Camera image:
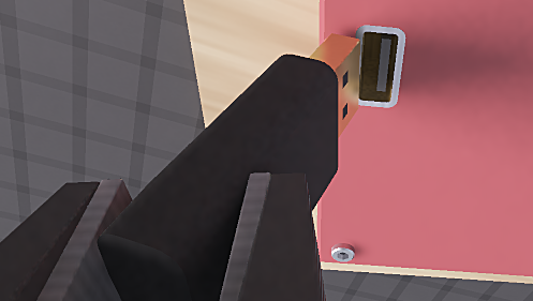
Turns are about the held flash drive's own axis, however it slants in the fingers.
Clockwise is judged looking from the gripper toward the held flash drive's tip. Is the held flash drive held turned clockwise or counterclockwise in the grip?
Clockwise
